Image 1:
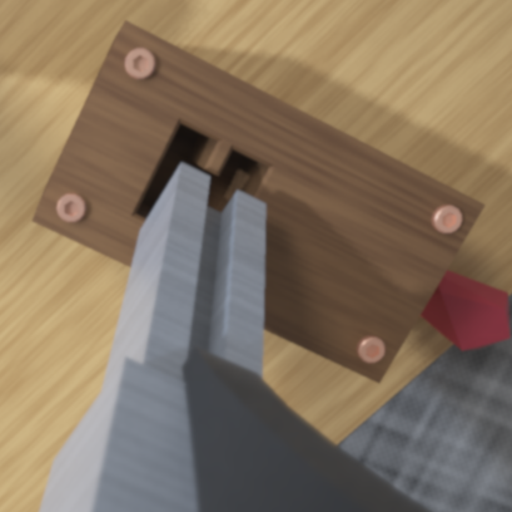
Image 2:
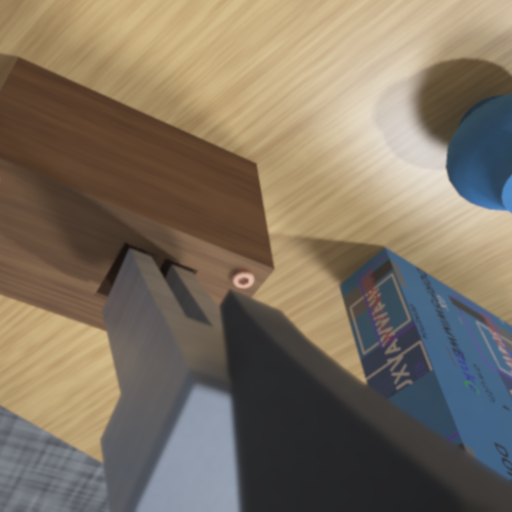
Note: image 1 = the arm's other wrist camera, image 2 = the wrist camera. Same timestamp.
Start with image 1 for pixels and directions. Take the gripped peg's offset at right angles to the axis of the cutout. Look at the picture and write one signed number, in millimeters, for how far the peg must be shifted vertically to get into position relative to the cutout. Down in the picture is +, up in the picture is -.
-3.3 mm
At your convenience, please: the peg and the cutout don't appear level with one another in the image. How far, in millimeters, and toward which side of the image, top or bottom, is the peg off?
Toward the bottom, 3.3 mm
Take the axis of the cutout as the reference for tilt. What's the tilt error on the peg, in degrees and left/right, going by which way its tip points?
11.5° right
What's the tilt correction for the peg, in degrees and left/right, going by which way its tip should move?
11.5° left
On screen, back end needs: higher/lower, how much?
Higher, 24.8°
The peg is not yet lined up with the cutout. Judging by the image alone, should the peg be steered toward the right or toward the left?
Toward the right
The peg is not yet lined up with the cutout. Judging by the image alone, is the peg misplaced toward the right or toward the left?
Toward the left
